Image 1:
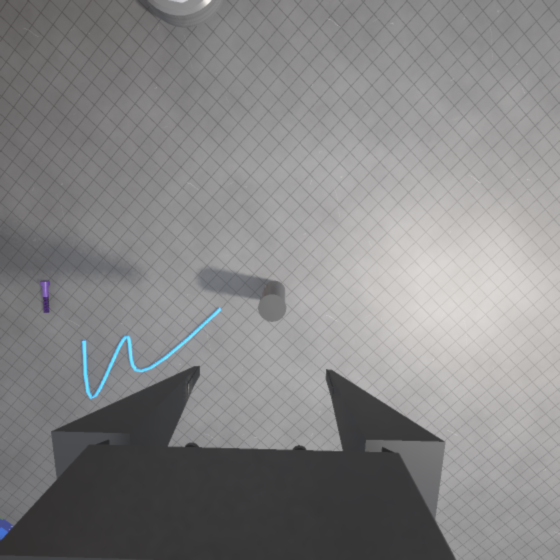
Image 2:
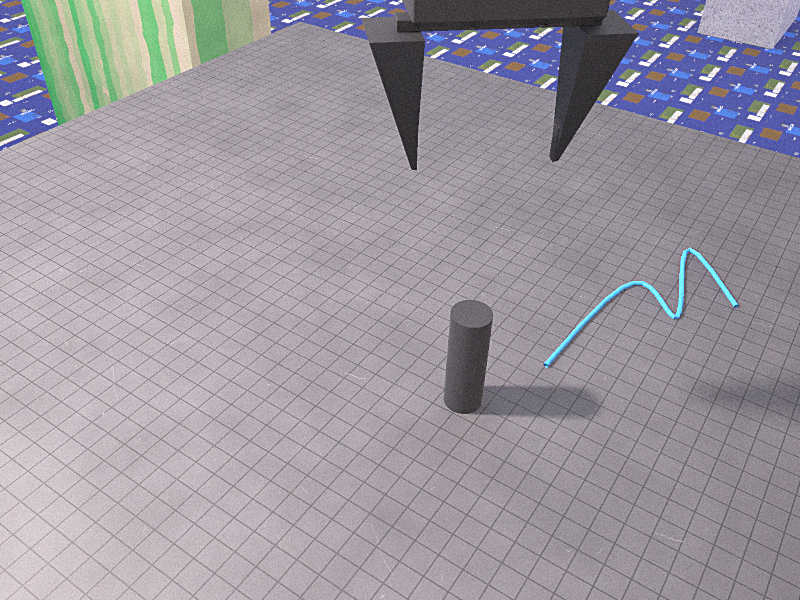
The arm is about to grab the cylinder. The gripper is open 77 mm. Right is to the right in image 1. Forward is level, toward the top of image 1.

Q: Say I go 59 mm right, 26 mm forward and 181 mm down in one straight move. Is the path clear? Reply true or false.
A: false
